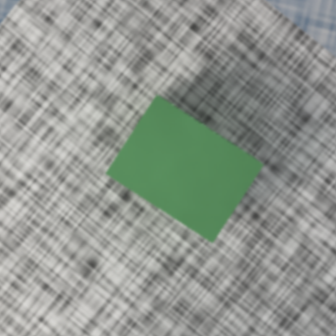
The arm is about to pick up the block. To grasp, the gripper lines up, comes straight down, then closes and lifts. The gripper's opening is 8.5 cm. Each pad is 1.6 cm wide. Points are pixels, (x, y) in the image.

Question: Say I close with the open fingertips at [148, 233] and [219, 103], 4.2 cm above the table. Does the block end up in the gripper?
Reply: Yes.
